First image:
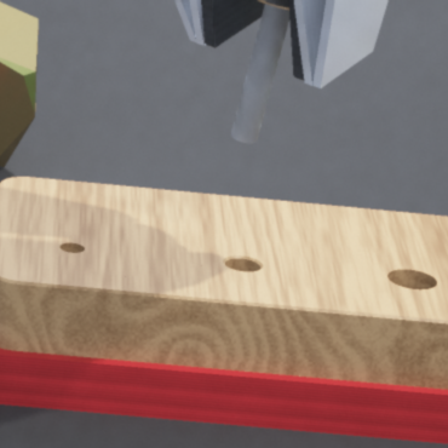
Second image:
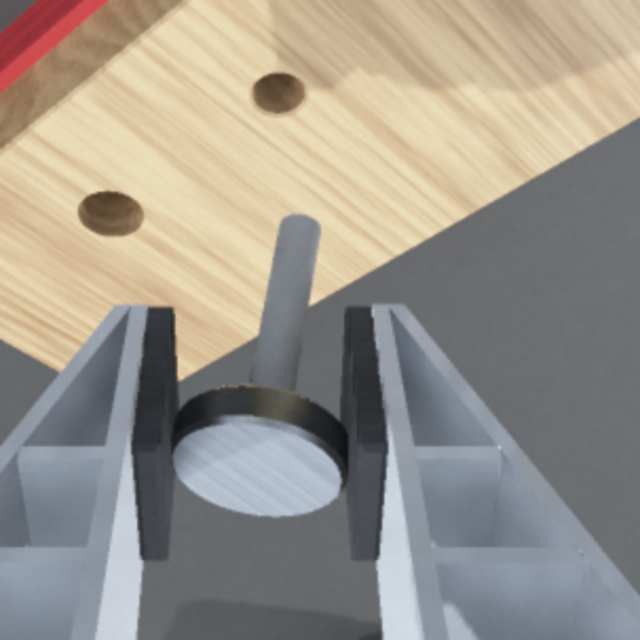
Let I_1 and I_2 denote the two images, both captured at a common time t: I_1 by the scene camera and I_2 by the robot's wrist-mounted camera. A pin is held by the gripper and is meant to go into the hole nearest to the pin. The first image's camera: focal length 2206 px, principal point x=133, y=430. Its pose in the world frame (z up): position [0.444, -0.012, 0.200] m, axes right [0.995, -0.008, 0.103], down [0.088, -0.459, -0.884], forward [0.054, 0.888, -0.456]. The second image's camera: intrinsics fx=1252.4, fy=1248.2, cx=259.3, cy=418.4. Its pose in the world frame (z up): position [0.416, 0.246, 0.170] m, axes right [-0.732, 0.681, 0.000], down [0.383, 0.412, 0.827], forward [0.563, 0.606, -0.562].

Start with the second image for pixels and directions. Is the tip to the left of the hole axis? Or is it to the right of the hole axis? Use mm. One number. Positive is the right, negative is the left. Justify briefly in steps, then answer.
Tip at x=300, y=228, hole at x=278, y=95
Gap along the axis ≈ 21.3 mm
Pushed straight in, it lands at x=296, y=83
Its miss has a component of 18.3 px to the right
Scale that way ≈ 9.16 px/mm
Offset = 18.3 / 9.16 = 2.0 mm
Answer: 2.0
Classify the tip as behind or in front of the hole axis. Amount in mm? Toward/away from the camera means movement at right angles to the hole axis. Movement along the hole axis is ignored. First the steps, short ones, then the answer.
The second image: tip at x=300, y=228, hole at x=278, y=95
The first image: tip at x=244, y=136, hole at x=243, y=263
Let g be the gap along the axis, d the offset away from the second image's camera, and s the offset to the right in the second image
s ≈ 2.0 mm
In the second image it looks 12.9 mm out along the axis: 0.66 g + 0.75 d - 0.01 s = 12.9
In the first image it looks 19.7 mm out along the axis: 0.92 g + 0.31 d + 0.22 s = 19.7
Solving: g = 21.5 mm, d = -1.7 mm
Answer: In front, 1.7 mm
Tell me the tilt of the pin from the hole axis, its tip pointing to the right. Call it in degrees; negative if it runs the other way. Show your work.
Tip at x=300, y=228
20 mm back along its center line: x=271, y=390
If it were straight, that would be at x=304, y=392
The difference has a component of 33.1 px to the left
At about 11.09 px/mm, that's 33.1 / 11.09 = 3.0 mm
Its back end leans asin(3.0 / 20) = 9° that way, so its tip points to the right
Answer: 9
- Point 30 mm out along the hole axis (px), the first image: x=267, y=85
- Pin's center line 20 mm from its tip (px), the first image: x=275, y=20
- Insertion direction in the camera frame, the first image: [-0.10, 0.88, 0.46]
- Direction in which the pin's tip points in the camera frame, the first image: [-0.21, 0.82, 0.54]
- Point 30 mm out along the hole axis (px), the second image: x=281, y=306
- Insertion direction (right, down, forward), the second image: [0.00, -0.83, 0.56]
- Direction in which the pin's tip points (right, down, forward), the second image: [0.15, -0.82, 0.56]
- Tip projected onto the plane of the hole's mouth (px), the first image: x=227, y=261
